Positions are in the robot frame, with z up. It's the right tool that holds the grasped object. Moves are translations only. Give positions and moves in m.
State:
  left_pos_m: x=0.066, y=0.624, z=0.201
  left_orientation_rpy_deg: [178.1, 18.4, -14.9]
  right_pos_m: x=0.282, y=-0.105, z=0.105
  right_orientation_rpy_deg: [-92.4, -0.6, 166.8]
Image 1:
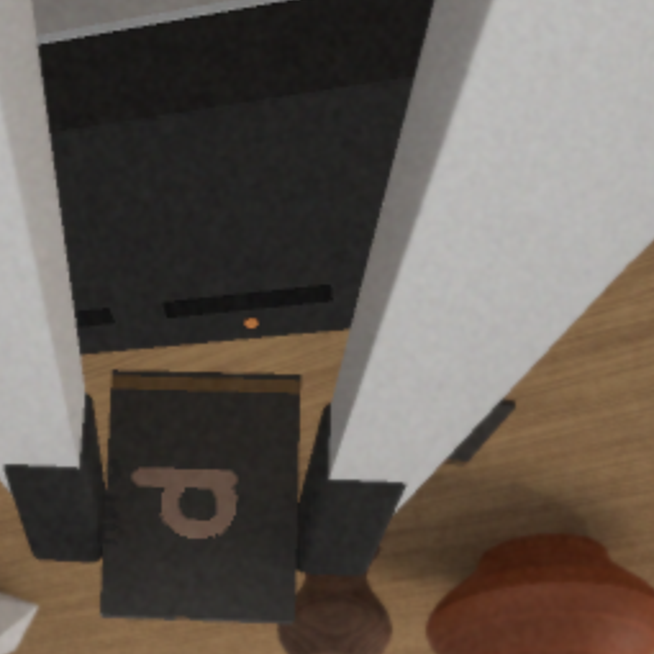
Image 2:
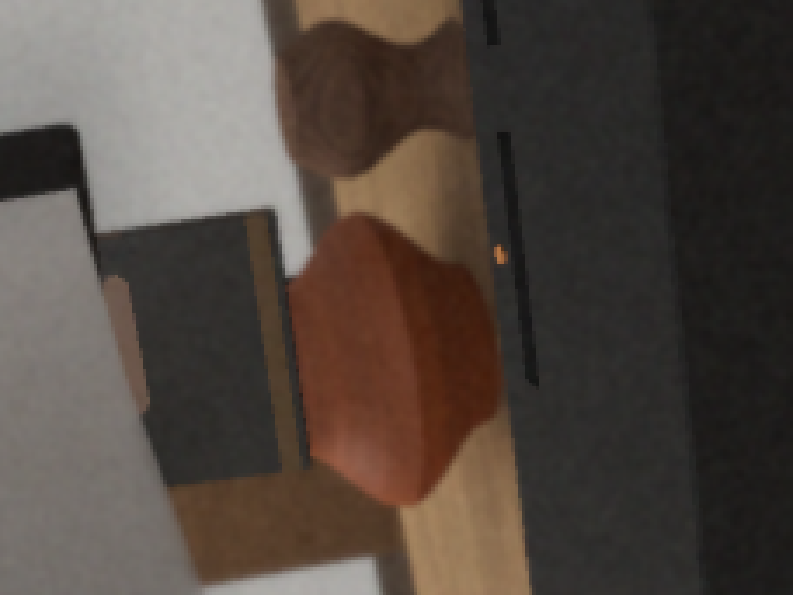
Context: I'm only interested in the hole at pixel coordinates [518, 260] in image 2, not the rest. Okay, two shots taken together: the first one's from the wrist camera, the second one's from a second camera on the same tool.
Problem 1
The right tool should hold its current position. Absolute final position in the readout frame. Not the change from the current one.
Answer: x=0.282, y=-0.105, z=0.105

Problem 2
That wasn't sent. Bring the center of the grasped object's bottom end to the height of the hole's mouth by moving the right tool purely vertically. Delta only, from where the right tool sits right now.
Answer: x=0.000, y=0.000, z=-0.027

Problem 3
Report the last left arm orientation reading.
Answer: [178.1, 18.4, -14.9]
